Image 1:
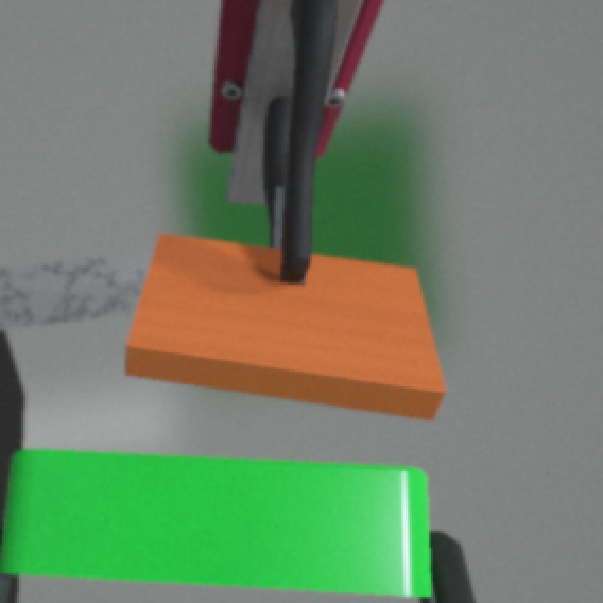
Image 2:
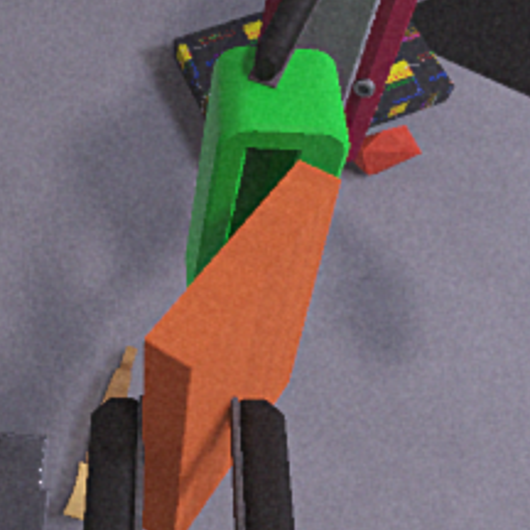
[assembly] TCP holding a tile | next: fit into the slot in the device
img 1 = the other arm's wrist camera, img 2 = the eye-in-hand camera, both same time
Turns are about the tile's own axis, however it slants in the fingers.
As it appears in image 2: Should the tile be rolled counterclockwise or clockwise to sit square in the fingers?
Counterclockwise

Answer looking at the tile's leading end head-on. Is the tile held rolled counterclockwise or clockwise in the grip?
Counterclockwise

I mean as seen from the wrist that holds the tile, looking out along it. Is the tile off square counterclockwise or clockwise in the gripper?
Clockwise
